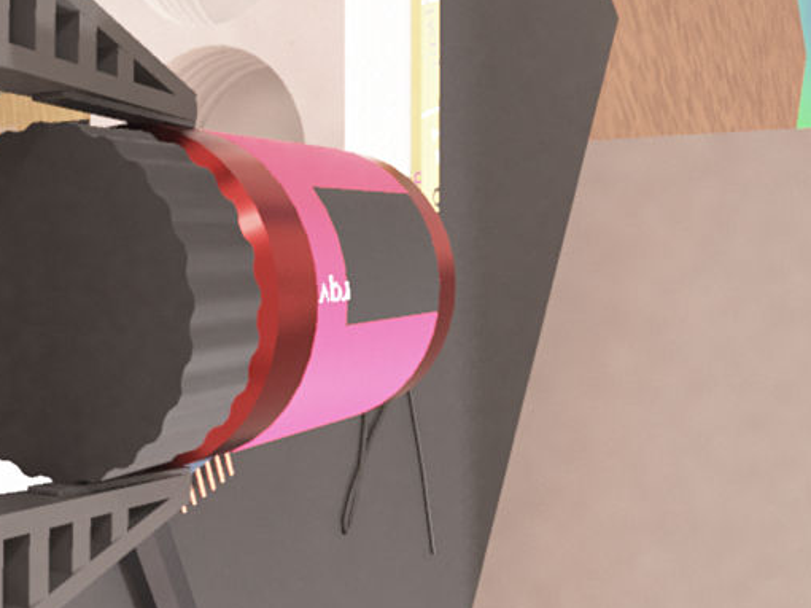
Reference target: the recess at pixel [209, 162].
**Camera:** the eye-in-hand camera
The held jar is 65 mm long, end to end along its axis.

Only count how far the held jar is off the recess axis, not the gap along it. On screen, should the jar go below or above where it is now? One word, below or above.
above

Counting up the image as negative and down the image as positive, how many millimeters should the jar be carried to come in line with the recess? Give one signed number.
-19.6 mm

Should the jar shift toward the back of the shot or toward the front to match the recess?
Toward the back

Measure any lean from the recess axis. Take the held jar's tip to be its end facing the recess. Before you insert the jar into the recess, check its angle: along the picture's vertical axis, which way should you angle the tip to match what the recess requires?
Down

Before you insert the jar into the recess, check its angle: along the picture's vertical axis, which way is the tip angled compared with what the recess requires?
Up

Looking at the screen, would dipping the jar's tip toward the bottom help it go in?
Yes
